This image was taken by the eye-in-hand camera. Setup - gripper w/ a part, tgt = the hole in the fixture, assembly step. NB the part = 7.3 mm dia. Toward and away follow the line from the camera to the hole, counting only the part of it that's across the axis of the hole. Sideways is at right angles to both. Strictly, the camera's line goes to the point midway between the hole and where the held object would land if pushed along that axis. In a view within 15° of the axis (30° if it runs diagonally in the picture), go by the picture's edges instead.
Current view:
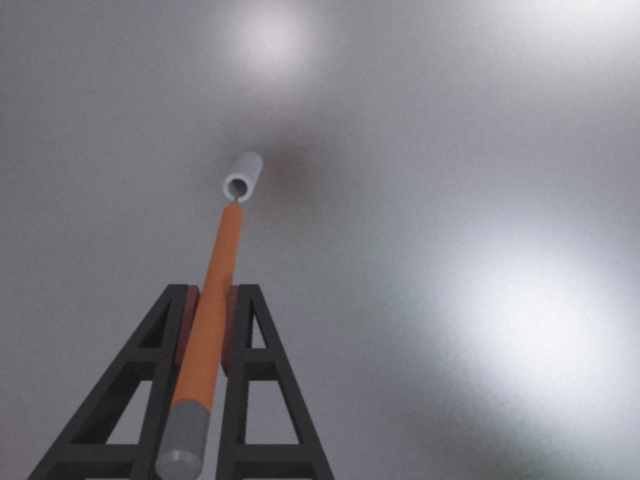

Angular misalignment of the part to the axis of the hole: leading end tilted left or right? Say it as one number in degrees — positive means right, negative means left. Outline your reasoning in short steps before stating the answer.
Leading end at x=236, y=197
50 mm back along its center line: x=224, y=254
If it were straight, that would be at x=212, y=248
The difference has a component of 13.5 px right
At about 3.43 px/mm, that's 13.5 / 3.43 = 3.9 mm
Its back end leans asin(3.9 / 50) = 4° that way, so its leading end points left
Answer: -4
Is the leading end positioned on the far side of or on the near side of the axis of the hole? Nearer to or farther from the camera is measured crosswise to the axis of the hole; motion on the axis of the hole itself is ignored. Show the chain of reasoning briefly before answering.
Leading end at x=236, y=197, hole at x=237, y=188
Gap along the axis ≈ 1.9 mm
Pushed straight in, it lands at x=237, y=196
Its miss has a component of 7.5 px to the far side
Scale that way ≈ 2.43 px/mm
Offset = 7.5 / 2.43 = 3.1 mm
Answer: Far side
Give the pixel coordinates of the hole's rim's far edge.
x=233, y=196
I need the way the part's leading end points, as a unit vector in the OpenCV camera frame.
[-0.07, -0.40, 0.92]
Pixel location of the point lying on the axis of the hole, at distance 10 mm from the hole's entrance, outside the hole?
x=233, y=195
